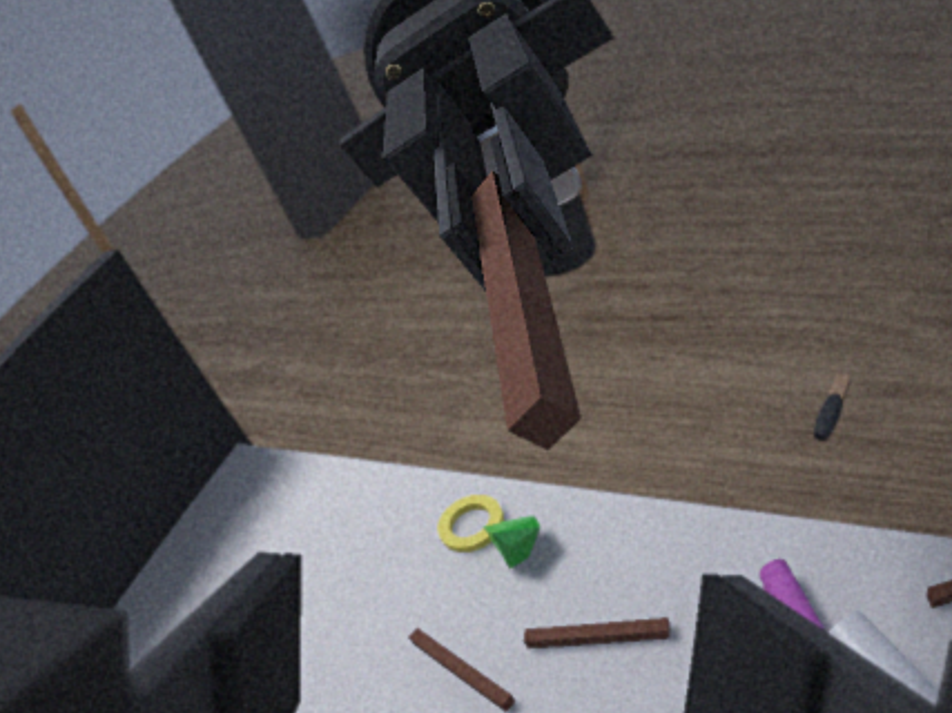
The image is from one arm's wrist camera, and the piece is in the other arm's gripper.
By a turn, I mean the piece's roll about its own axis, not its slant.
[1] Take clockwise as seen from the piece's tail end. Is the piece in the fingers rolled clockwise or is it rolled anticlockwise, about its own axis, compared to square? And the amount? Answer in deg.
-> clockwise, 20°

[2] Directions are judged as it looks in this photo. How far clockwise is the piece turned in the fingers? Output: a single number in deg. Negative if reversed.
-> -20
